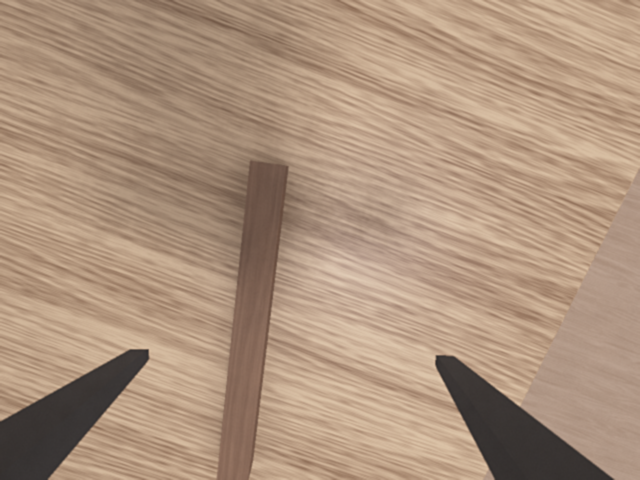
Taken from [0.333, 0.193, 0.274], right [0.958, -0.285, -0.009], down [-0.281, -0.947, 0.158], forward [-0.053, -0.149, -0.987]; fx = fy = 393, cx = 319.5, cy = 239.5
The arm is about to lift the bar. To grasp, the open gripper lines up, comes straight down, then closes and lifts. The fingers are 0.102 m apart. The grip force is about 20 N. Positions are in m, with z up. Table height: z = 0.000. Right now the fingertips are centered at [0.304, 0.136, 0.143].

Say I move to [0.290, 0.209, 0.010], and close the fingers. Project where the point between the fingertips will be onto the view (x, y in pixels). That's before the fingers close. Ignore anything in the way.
[255, 172]

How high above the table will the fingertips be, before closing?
0.010 m

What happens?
It's held firmly, and lifts cleanly.
